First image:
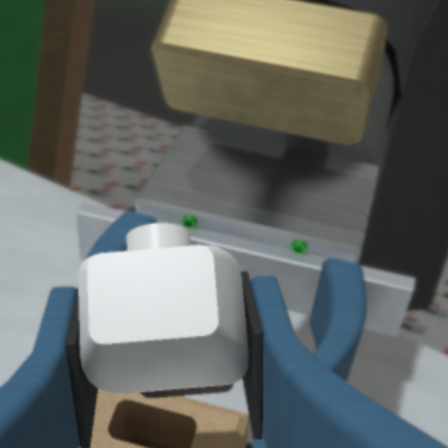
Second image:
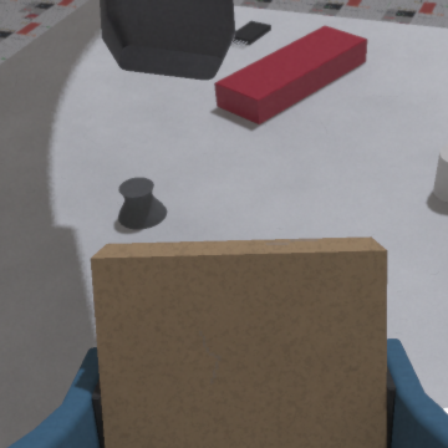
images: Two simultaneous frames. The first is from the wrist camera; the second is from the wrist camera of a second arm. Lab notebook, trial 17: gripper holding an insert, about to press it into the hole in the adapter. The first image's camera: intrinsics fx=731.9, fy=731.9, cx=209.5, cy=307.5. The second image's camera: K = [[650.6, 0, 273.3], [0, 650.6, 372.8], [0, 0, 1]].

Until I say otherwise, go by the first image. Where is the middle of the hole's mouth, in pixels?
(152, 427)
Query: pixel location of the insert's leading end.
(187, 377)
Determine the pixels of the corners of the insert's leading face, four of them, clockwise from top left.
(151, 363), (221, 357), (224, 390), (153, 396)
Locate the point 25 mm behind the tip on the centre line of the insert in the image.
(174, 347)
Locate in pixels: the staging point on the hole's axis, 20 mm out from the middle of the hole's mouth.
(143, 387)
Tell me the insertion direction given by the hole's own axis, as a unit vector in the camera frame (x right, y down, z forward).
[0.01, 0.50, 0.87]
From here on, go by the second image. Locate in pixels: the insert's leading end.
(170, 63)
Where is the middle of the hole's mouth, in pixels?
(236, 240)
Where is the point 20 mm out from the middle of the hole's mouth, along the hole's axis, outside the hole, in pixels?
(230, 88)
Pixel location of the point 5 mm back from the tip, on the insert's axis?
(168, 26)
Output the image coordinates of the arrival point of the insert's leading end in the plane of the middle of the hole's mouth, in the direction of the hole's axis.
(180, 242)
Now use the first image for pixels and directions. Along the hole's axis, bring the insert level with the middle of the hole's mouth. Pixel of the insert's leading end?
(191, 422)
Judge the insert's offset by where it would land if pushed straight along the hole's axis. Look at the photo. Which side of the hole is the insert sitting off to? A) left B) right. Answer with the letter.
B
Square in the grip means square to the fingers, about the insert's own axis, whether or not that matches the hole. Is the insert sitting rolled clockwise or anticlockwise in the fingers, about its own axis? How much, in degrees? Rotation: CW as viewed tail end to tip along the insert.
0.6 deg anticlockwise
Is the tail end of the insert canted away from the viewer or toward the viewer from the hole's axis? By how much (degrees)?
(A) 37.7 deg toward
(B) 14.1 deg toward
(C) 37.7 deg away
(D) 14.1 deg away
B
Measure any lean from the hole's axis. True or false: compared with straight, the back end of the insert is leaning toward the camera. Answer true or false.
true
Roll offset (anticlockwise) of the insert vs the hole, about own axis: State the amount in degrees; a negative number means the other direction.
20.2
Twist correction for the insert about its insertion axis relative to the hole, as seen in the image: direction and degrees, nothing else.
clockwise 20.2°
